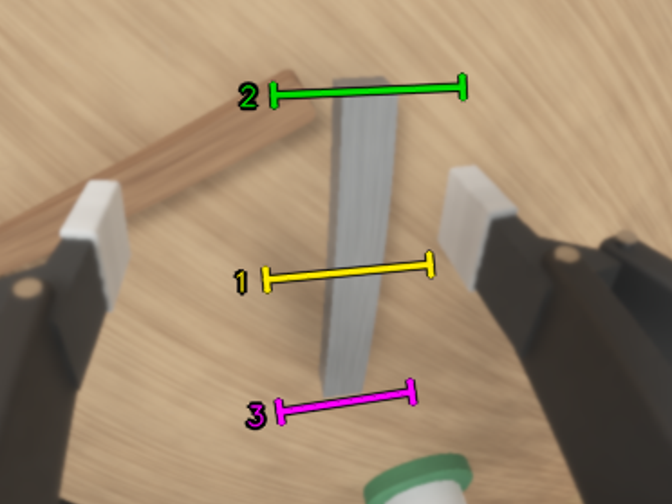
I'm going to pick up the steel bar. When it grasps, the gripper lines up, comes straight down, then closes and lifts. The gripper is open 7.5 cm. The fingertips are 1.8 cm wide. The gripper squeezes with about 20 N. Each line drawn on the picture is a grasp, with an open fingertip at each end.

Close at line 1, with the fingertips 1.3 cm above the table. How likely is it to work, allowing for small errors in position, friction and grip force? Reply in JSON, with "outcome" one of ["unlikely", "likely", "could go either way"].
{"outcome": "likely"}
